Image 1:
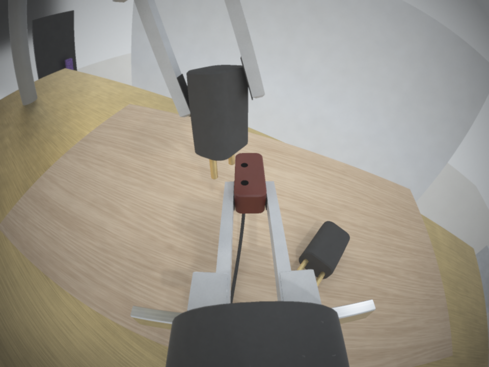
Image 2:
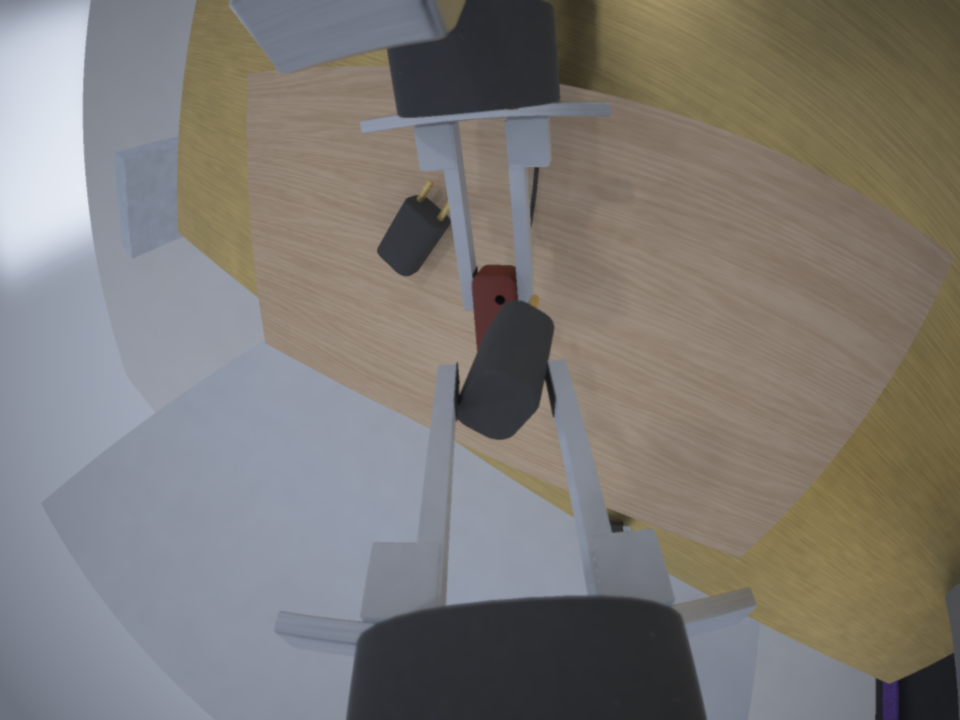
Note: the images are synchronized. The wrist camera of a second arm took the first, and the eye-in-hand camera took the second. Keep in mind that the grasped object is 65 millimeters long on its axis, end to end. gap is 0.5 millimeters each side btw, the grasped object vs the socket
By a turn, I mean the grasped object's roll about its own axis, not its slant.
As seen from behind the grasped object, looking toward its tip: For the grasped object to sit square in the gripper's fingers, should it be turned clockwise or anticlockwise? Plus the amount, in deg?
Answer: Anticlockwise, 29°
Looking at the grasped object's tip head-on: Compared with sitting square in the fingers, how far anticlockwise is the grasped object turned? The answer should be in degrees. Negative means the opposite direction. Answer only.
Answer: 29
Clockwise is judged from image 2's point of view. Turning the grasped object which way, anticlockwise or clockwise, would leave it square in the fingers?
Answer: Anticlockwise
